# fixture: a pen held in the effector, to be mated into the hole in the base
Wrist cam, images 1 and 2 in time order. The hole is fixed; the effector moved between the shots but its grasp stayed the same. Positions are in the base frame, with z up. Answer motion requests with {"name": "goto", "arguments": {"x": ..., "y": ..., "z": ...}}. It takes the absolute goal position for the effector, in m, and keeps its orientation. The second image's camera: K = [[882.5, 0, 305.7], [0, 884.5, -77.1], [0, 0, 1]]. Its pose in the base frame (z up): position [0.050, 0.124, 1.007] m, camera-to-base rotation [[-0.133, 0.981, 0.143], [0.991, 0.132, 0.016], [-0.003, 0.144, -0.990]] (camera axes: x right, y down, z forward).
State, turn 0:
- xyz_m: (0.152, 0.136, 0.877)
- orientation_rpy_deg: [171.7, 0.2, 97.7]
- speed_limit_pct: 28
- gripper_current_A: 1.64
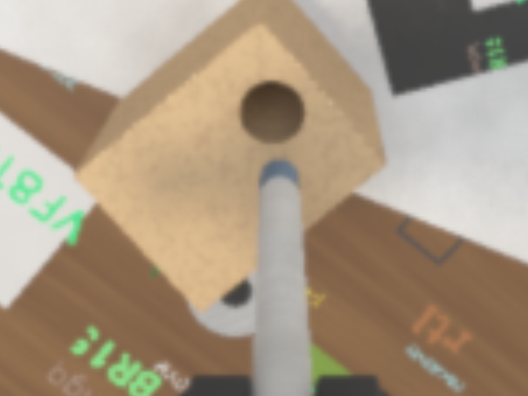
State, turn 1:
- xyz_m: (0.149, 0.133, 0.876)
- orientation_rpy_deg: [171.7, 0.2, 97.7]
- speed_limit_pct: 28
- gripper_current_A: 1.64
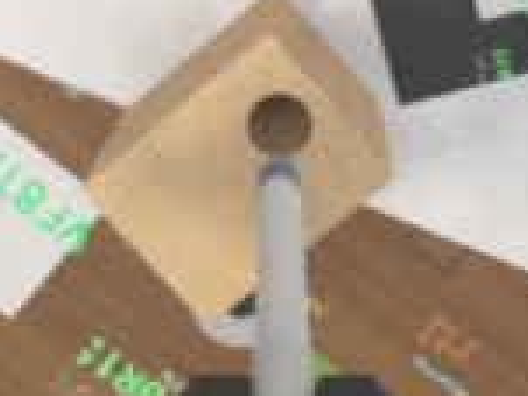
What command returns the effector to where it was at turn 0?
{"name": "goto", "arguments": {"x": 0.152, "y": 0.136, "z": 0.877}}
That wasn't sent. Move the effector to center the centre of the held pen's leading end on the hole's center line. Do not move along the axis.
{"name": "goto", "arguments": {"x": 0.136, "y": 0.131, "z": 0.876}}
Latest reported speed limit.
28%
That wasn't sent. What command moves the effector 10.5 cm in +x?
{"name": "goto", "arguments": {"x": 0.254, "y": 0.133, "z": 0.876}}
